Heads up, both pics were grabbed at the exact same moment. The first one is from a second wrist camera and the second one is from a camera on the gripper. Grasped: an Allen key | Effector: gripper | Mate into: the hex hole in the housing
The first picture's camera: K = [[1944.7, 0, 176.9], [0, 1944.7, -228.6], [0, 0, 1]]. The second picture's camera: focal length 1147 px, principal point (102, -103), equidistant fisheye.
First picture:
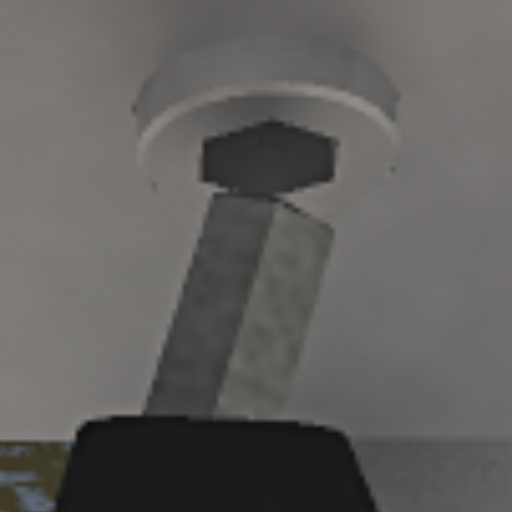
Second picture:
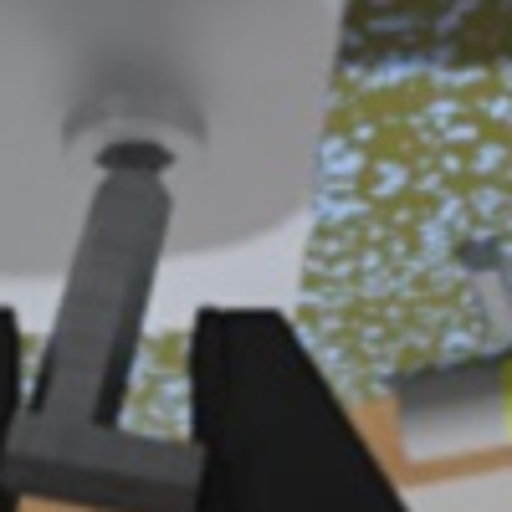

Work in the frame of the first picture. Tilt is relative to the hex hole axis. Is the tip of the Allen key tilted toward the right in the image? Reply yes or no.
yes
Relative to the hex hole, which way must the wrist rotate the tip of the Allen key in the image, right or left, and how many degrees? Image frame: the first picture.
Left, 19 degrees
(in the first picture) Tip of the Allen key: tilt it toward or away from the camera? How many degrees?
Away, 9°
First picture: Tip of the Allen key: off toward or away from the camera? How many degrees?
Toward, 9°
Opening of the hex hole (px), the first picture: (268, 160)
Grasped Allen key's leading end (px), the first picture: (272, 217)
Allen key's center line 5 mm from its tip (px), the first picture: (244, 309)
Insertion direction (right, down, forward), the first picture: [-0.01, -0.75, 0.67]
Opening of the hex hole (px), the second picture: (135, 159)
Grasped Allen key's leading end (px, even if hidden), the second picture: (135, 190)
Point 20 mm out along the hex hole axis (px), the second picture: (136, 357)
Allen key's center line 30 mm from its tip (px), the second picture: (60, 456)
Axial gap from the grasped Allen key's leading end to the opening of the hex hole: 3 mm
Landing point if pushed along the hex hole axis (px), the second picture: (135, 159)
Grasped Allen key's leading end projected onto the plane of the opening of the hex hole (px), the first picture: (269, 160)
